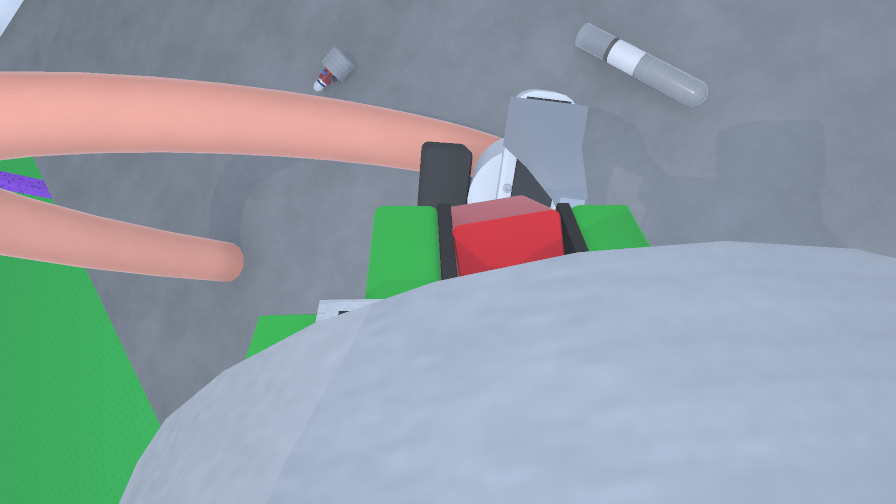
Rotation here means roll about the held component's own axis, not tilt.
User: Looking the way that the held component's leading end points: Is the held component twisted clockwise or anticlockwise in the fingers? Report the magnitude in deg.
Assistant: anticlockwise, 9 degrees
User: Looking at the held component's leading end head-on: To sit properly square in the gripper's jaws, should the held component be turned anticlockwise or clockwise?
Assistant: anticlockwise
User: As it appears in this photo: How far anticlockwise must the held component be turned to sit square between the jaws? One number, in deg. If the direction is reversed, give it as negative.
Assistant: -9
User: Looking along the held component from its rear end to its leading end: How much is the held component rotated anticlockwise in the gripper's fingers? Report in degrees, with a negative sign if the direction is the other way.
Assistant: 9
